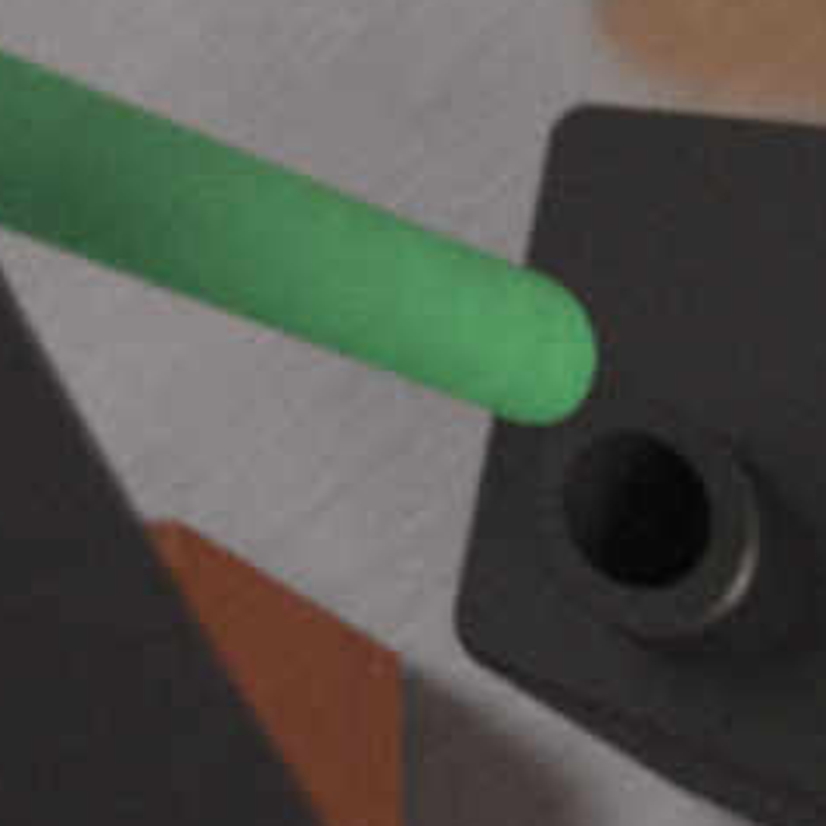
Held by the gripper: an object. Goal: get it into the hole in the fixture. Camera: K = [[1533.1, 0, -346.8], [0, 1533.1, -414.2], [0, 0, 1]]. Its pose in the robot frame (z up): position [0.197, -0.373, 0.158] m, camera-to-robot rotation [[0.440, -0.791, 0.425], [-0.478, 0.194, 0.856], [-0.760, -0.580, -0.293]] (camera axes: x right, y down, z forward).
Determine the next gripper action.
Tilt the object's rear end 10.6° toward the top of the picture, pivoting on its leading end. Move the object 5 mm toward the bottom of the picture and 3 mm to the near side. Then slide it straight in.

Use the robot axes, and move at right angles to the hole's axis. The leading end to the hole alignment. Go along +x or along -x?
-x

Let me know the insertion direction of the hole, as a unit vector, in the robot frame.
[0.00, 0.00, -1.00]

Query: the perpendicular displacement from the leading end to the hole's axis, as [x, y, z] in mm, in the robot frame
[-5.7, -1.1, 0.0]

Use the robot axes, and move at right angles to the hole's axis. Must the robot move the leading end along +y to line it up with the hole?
no

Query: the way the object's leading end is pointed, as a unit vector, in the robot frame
[0.17, -0.06, -0.98]
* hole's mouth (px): [634, 508]
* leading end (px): [526, 346]
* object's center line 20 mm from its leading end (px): [326, 266]
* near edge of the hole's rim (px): [703, 559]
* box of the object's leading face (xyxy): [463, 272, 594, 423]
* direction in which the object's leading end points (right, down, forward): [0.85, 0.42, 0.31]

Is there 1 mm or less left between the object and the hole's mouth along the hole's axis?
no
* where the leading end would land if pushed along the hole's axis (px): [632, 423]
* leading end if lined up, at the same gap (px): [526, 431]
